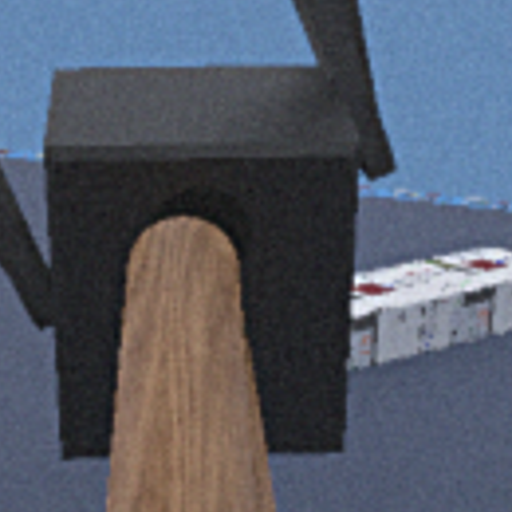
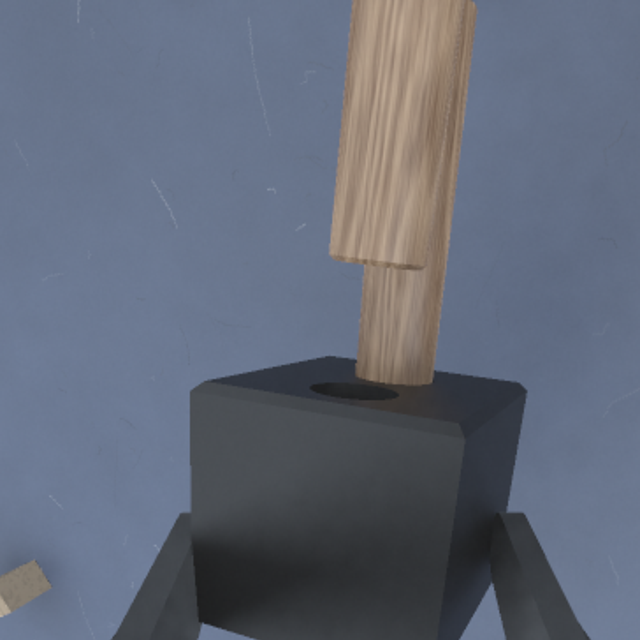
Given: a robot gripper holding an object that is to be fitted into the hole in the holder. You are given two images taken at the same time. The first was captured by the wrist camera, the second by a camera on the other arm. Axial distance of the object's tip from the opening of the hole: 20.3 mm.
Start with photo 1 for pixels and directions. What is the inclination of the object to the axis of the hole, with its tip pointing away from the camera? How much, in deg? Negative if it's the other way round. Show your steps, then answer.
If it were straight, the object would be seen about 22° from end-on
It's seen about 21° from end-on
Its back end leans 22 - 21 = 1° nearer to the camera, so its tip points further from the camera
Answer: 1
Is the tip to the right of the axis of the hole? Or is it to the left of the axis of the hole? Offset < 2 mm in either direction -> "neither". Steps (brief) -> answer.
Tip at x=183, y=267, hole at x=201, y=235
Gap along the axis ≈ 20.3 mm
Pushed straight in, it lands at x=178, y=217
Its miss has a component of 20.4 px to the left
Scale that way ≈ 6.61 px/mm
Offset = 20.4 / 6.61 = 3.1 mm
Answer: Left
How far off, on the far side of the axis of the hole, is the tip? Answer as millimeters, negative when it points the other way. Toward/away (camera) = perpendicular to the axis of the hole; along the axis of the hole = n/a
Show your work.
Photo 1: tip at x=183, y=267, hole at x=201, y=235
Photo 2: tip at x=377, y=265, hole at x=354, y=390
Let g be the gap along the axis, d the offset away from photo 1's camera, and s the offset to the right in photo 1
s ≈ -3.1 mm
In photo 1 it looks 4.0 mm out along the axis: 0.36 g + 0.93 d + 0.02 s = 4.0
In photo 2 it looks 19.3 mm out along the axis: 0.98 g + 0.17 d + 0.05 s = 19.3
Solving: g = 20.5 mm, d = -3.6 mm
Answer: -3.6
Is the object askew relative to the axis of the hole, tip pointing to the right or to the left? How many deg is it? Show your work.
Tip at x=183, y=267
50 mm back along its center line: x=181, y=434
If it were straight, that would be at x=198, y=436
The difference has a component of 16.5 px to the left
At about 8.95 px/mm, that's 16.5 / 8.95 = 1.8 mm
Its back end leans asin(1.8 / 50) = 2° that way, so its tip points to the right
Answer: Right, 2°
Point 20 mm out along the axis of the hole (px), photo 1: x=207, y=287
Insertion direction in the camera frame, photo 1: [-0.04, -0.53, 0.85]
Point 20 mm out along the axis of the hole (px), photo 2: x=364, y=266
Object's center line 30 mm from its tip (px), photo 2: x=404, y=34
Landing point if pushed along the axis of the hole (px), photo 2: x=366, y=396
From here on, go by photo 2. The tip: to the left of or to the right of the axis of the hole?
Right
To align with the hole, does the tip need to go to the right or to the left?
Left
